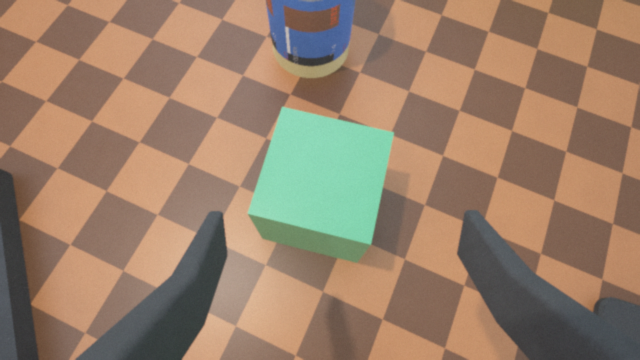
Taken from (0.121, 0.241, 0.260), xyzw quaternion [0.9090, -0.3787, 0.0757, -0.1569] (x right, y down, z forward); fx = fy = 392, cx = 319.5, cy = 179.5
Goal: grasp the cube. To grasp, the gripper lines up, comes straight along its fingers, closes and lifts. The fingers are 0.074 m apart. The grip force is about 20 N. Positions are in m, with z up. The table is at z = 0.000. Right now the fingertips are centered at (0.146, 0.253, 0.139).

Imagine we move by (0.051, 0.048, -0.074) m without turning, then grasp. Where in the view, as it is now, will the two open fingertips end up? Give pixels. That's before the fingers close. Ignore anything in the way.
(266, 137) and (399, 137)

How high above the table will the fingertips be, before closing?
0.065 m

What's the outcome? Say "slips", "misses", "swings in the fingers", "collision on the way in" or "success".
success

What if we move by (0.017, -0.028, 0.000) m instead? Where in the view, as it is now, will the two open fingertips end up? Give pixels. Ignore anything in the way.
(328, 260) and (566, 258)
